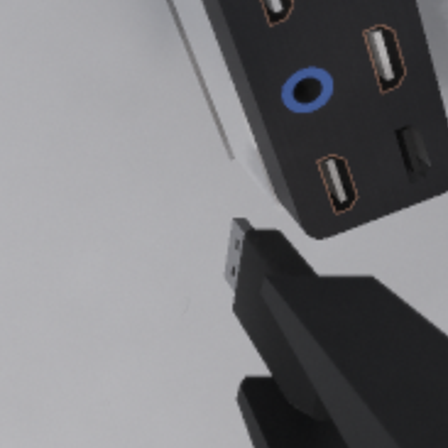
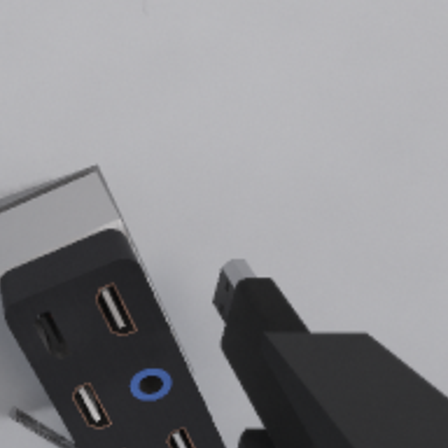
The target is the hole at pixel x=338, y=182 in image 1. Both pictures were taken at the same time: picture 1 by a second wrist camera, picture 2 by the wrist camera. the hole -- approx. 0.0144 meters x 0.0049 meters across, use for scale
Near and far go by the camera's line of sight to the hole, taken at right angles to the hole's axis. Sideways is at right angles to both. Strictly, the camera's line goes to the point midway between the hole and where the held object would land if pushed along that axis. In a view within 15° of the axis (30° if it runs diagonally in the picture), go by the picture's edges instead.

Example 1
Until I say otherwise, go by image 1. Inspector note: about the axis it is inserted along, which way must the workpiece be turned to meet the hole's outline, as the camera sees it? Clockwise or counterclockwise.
counterclockwise

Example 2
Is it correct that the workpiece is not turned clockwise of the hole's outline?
No

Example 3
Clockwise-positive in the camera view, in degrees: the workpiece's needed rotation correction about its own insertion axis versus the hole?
-27°

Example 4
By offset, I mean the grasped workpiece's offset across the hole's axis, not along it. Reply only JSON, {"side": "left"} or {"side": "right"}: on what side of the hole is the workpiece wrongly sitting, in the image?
{"side": "left"}

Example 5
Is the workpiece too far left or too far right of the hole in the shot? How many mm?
Left, 24.0 mm

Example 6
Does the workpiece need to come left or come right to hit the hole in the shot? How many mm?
Right, 24.0 mm

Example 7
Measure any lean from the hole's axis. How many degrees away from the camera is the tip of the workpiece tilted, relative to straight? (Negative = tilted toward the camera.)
6°

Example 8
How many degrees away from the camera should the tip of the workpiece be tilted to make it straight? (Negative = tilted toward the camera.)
-6°

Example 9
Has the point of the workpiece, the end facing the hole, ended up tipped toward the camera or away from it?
Away from it
